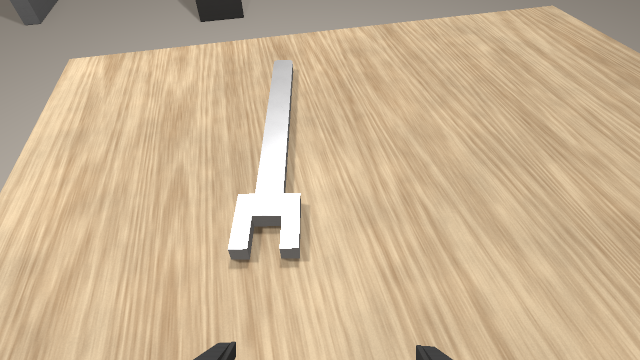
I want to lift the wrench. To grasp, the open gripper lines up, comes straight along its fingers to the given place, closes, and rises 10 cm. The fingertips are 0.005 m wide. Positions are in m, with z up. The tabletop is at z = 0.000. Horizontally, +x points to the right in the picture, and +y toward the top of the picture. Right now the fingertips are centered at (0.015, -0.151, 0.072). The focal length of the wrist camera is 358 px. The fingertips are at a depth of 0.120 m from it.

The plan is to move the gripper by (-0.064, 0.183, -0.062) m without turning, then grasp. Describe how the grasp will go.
A finger hits the wrench on the way in.
